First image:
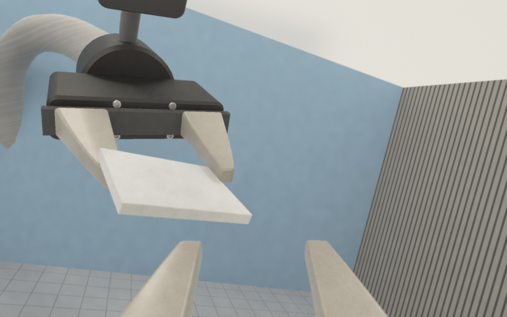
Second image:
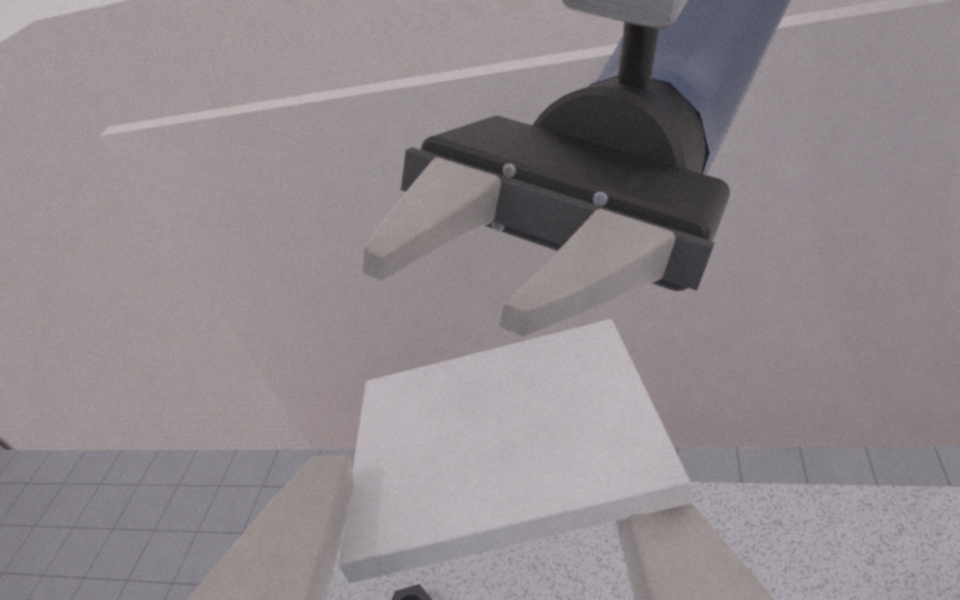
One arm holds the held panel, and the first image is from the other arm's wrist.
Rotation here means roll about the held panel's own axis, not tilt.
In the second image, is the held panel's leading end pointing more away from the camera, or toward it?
away
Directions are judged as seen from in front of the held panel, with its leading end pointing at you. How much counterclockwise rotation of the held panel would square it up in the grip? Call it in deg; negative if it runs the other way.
14
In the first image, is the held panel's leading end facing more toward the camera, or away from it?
toward
